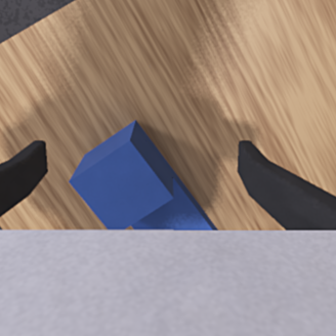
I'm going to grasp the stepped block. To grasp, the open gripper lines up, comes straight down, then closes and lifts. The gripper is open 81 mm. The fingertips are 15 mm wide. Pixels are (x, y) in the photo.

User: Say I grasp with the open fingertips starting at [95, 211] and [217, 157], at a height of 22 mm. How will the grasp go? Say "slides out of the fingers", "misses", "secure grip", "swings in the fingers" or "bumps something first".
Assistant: secure grip
